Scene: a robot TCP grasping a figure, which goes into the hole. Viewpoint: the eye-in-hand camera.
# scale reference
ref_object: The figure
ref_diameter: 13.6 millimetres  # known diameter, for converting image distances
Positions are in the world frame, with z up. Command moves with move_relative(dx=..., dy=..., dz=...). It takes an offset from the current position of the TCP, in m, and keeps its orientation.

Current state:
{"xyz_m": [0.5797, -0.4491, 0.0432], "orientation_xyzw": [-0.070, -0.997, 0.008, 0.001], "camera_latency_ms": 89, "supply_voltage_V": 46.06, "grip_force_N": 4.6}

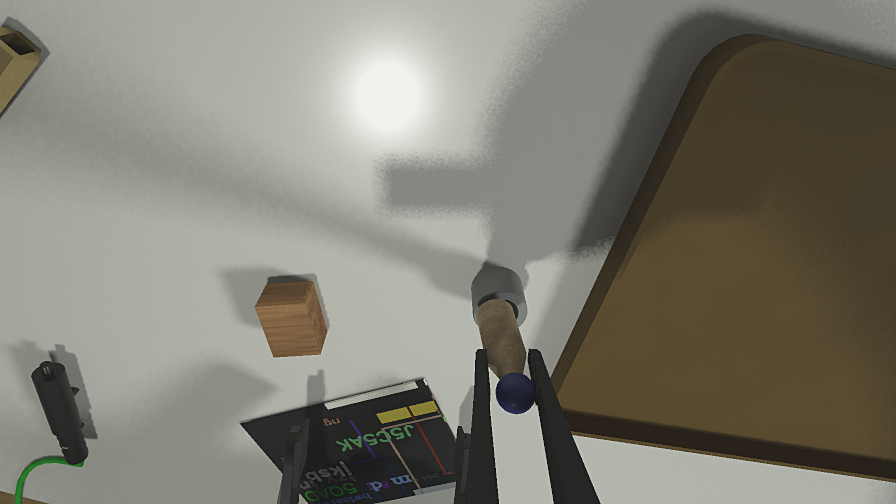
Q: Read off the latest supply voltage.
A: 46.06 V
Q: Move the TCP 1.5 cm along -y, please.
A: move_relative(dx=0.0000, dy=-0.0150, dz=0.0000)
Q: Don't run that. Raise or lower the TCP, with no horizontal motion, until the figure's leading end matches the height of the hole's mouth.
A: move_relative(dx=0.0000, dy=0.0000, dz=-0.0043)
